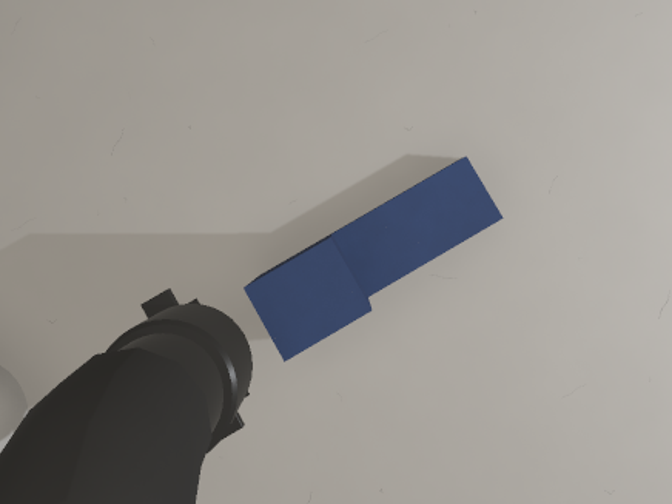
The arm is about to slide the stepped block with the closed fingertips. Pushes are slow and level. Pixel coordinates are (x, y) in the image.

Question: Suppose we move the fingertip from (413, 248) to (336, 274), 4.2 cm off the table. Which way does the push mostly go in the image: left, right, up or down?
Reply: left

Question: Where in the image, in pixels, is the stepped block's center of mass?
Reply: (345, 269)

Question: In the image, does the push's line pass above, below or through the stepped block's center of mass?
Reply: Through it

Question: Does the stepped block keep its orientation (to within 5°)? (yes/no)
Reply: yes
